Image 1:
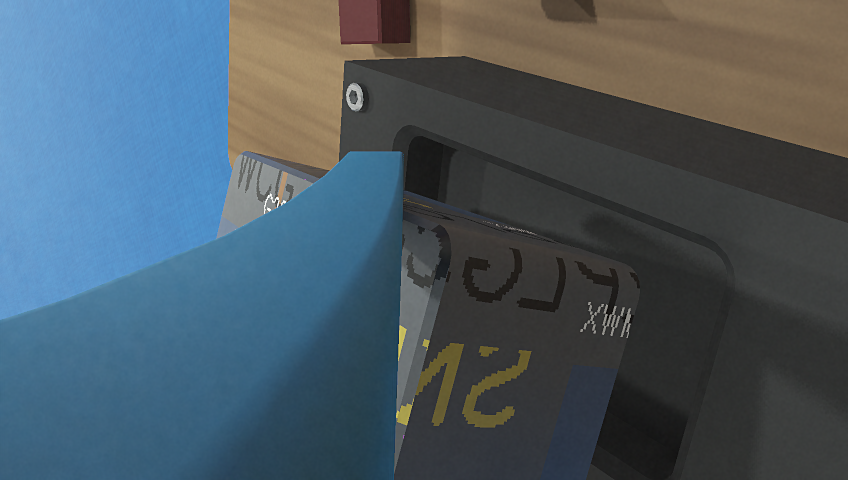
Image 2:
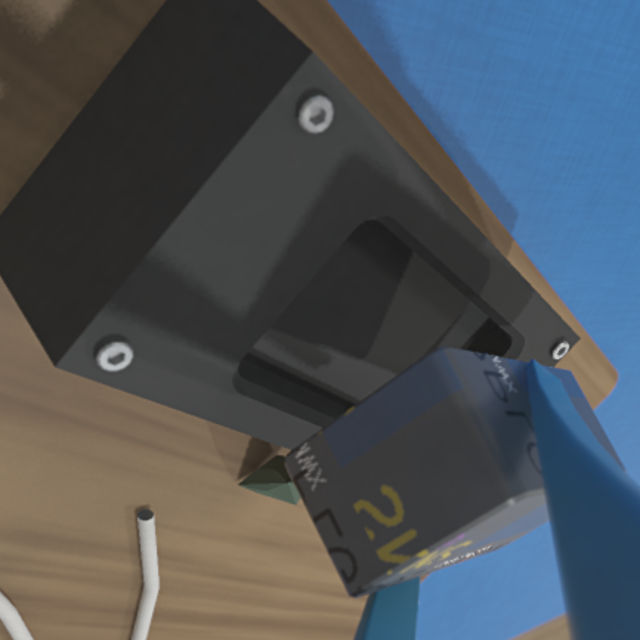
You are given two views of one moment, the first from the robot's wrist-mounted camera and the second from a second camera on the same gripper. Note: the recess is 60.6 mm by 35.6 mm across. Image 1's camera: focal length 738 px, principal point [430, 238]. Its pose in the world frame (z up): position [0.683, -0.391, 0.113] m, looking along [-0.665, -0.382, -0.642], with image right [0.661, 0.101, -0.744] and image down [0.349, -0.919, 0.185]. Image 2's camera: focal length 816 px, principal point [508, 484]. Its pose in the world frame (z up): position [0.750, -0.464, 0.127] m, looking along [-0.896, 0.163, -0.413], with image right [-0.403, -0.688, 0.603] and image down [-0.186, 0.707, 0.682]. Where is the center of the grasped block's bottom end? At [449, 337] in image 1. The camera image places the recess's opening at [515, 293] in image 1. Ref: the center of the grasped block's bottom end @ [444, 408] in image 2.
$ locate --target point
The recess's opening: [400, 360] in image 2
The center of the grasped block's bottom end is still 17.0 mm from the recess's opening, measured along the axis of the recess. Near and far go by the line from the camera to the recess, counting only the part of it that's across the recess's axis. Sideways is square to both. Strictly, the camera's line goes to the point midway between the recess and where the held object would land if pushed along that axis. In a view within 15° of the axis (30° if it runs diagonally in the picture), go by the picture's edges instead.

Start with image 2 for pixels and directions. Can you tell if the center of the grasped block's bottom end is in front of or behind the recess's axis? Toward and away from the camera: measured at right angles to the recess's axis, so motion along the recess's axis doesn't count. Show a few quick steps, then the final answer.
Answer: Image 2: leading end at [444, 408], recess at [400, 360]
Image 1: leading end at [449, 337], recess at [515, 293]
Let g be the gap along the axis, d the offset away from image 2's camera, and s the offset to the right in image 2
s ≈ 0.3 mm
In image 2 it looks 11.7 mm out along the axis: 0.81 g + 0.59 d = 11.7
In image 1 it looks 2.8 mm across the axis (down is positive): -0.74 d + 0.67 s = 2.8
Solving: g = 17.0 mm, d = -3.5 mm
Answer: In front
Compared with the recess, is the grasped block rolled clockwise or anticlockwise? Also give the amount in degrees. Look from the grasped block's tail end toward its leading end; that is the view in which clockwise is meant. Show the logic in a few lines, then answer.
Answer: Across its leading end, its midline runs from [378, 453] to [516, 360]
Matched to the recess, that would run from [372, 453] to [520, 361]
So it's rolled about 8° anticlockwise
Answer: 8° anticlockwise
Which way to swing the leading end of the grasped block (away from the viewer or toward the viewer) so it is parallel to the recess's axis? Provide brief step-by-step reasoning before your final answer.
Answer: If it were straight, the grasped block would be seen about 59° from end-on
It's seen about 75° from end-on
Its tail end leans 75 - 59 = 16° away from the viewer, so its leading end points toward the viewer
Answer: Away
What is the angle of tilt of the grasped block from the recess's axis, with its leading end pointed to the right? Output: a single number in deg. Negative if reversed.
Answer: 13
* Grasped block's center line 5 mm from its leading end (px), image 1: [419, 334]
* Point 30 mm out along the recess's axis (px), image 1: [359, 347]
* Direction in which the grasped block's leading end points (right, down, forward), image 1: [0.82, 0.16, 0.55]
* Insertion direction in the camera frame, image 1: [0.74, -0.19, 0.64]
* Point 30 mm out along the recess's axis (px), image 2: [490, 463]
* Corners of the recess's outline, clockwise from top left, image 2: [375, 219], [522, 346], [417, 458], [235, 380]
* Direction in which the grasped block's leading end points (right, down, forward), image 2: [-0.46, -0.87, 0.14]
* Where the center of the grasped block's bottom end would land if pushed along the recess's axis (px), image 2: [394, 351]
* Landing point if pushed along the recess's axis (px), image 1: [530, 307]
